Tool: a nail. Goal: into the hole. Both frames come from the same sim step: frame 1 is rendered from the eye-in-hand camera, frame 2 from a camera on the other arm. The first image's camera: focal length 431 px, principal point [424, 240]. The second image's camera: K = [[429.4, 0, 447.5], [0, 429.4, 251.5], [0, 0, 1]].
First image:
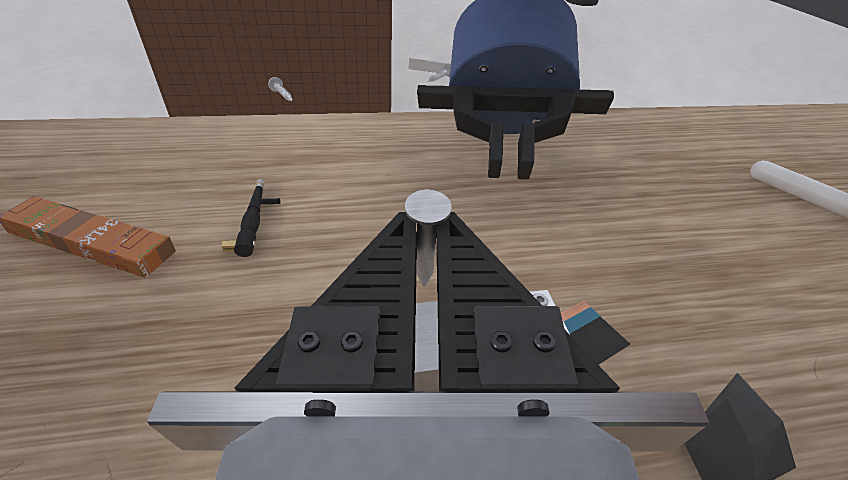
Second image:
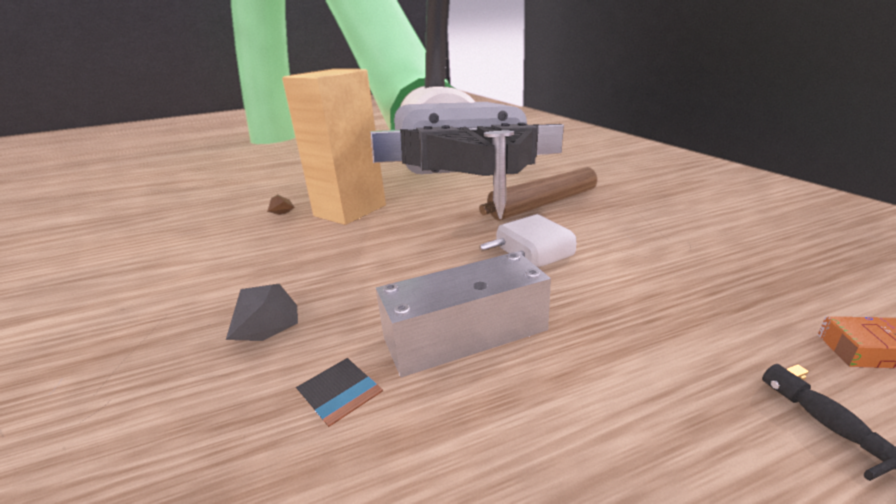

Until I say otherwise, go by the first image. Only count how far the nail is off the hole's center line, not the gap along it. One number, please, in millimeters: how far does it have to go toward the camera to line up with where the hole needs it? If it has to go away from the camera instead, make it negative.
-9.0 mm
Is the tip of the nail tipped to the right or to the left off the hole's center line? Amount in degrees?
Right, 1 degree
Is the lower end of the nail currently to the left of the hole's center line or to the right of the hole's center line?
Left
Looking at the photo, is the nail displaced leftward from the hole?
Yes
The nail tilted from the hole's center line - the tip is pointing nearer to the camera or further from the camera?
Further
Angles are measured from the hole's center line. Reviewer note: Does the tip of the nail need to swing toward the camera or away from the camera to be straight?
The tip needs to swing 7° toward the camera.
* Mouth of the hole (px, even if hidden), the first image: [451, 318]
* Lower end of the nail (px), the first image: [423, 286]
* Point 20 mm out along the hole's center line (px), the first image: [457, 280]
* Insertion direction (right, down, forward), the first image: [-0.06, 0.74, 0.67]
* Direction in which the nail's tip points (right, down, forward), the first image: [-0.03, 0.65, 0.76]
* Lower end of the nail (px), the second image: [500, 218]
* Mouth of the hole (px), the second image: [480, 285]
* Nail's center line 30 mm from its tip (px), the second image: [498, 142]
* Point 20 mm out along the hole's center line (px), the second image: [478, 242]
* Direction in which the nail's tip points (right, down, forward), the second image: [0.06, 0.93, 0.35]
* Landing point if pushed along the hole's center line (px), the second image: [500, 272]
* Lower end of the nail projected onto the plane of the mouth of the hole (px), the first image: [419, 335]
